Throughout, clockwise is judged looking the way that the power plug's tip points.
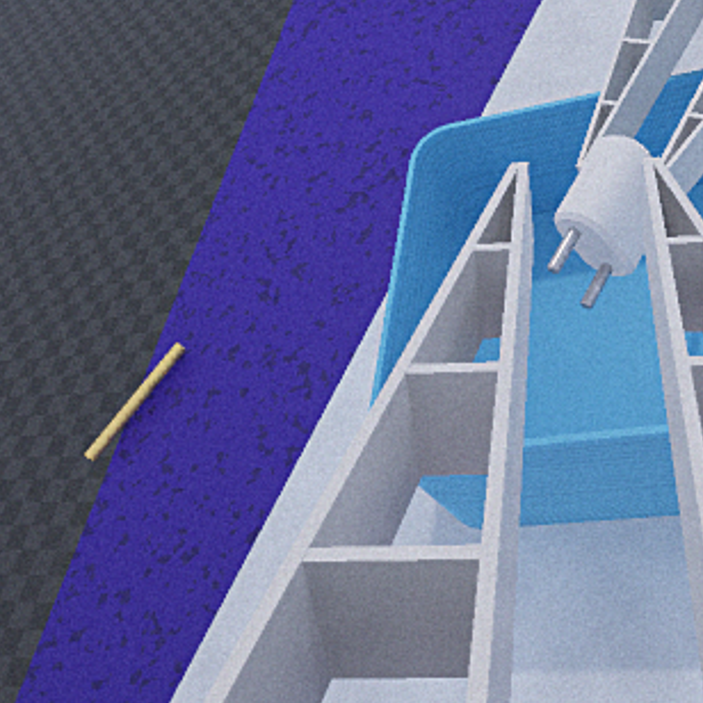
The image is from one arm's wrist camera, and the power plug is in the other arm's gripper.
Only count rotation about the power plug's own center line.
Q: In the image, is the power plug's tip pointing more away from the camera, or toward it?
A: toward
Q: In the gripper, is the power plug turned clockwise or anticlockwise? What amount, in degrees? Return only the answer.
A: 17° clockwise
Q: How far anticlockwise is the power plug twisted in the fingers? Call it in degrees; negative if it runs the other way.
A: -17
